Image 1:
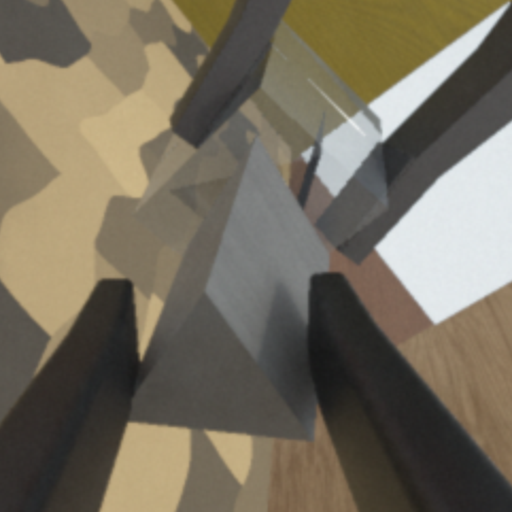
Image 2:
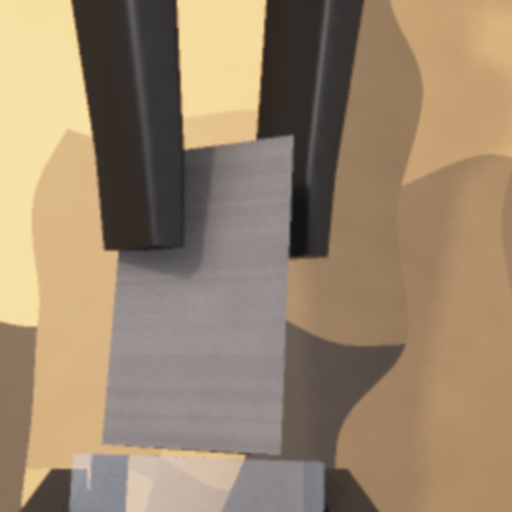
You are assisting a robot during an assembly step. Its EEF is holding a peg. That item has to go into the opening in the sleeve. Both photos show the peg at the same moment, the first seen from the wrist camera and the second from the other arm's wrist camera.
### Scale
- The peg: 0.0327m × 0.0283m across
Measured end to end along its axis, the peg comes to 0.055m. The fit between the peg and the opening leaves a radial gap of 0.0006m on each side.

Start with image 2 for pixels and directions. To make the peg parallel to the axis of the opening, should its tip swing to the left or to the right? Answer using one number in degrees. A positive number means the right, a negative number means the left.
1
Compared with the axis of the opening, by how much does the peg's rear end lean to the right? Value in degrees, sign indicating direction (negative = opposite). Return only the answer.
1
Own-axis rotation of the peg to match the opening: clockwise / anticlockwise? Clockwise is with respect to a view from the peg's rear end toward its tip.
clockwise
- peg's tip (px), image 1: [257, 214]
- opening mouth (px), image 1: [255, 212]
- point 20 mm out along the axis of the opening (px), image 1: [243, 264]
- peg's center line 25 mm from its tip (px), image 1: [239, 279]
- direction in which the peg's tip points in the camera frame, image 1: [0.17, -0.56, 0.81]
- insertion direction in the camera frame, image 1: [0.15, -0.57, 0.81]
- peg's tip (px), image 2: [206, 451]
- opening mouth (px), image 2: [207, 458]
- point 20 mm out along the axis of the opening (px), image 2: [210, 349]
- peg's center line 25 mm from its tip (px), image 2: [214, 316]
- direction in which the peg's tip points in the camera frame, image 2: [-0.06, 0.98, -0.17]
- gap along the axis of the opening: 1.2 mm
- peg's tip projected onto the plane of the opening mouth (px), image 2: [205, 458]
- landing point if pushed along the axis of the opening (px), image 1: [257, 211]
